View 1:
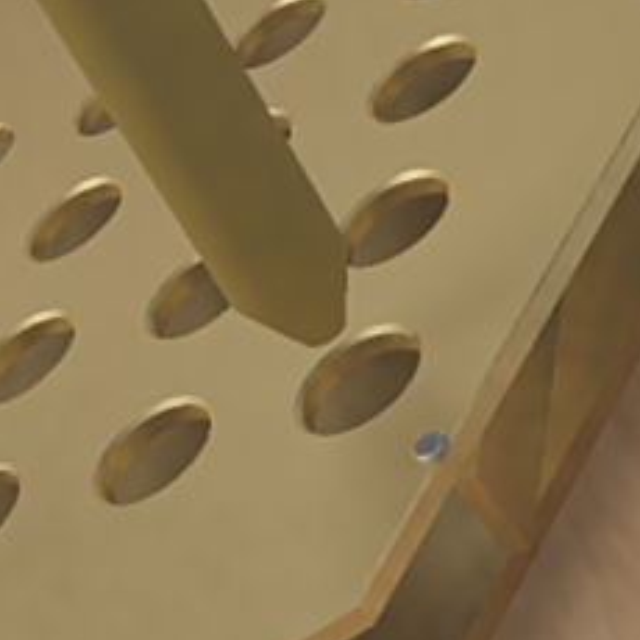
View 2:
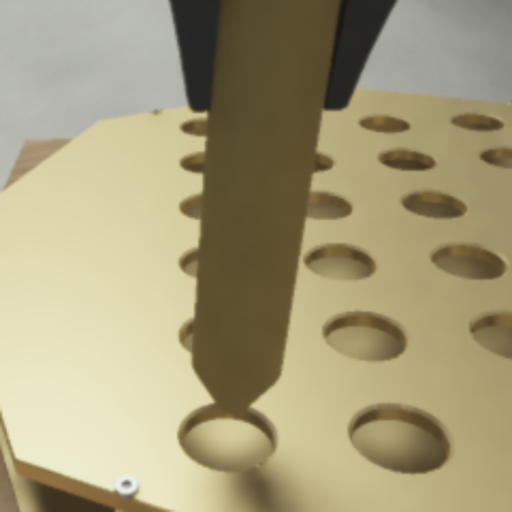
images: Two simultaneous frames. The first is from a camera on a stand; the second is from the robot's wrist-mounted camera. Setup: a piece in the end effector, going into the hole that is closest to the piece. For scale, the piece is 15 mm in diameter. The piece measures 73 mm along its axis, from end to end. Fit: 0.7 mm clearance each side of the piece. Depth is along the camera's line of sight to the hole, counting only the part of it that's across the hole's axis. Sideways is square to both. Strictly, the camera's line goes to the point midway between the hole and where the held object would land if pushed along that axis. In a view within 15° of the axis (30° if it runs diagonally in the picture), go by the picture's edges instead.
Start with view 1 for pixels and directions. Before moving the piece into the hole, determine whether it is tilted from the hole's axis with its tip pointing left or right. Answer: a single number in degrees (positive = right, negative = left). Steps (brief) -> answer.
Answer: Tip at x=324, y=331
30 mm back along its center line: x=199, y=127
If it were straight, that would be at x=177, y=142
The difference has a component of 27.3 px right
At about 9.26 px/mm, that's 27.3 / 9.26 = 2.9 mm
Its tail end leans asin(2.9 / 30) = 6° that way, so its tip points left
So: -6

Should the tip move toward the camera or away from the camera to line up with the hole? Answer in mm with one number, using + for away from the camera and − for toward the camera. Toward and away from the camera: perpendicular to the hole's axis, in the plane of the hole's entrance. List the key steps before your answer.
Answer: View 1: tip at x=324, y=331, hole at x=357, y=379
View 2: tip at x=232, y=401, hole at x=227, y=435
Let g be the gap along the axis, d the offset away from view 1's camera, and s the offset to the right in view 1
s ≈ 0.4 mm
In view 1 it looks 6.7 mm out along the axis: 0.84 g + 0.54 d = 6.7
In view 2 it looks 0.6 mm across the axis (right is positive): 0.81 d + 0.59 s = 0.6
Solving: g = 7.7 mm, d = 0.4 mm
So: -0.4

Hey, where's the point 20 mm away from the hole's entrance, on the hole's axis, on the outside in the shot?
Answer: x=264, y=260

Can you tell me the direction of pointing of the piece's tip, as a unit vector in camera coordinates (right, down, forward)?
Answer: [0.40, 0.72, 0.56]

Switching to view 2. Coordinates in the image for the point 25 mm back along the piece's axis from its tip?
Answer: x=245, y=285

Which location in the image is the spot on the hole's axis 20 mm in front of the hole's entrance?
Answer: x=229, y=343

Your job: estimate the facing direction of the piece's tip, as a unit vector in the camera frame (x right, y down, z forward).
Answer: [0.00, 0.82, 0.58]

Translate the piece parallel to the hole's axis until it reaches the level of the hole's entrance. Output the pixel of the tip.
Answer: x=231, y=435

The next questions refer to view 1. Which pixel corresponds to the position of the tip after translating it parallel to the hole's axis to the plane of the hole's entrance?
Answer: x=358, y=375

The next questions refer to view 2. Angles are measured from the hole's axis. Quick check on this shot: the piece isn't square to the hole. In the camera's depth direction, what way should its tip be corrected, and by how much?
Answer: Toward the camera, 5°
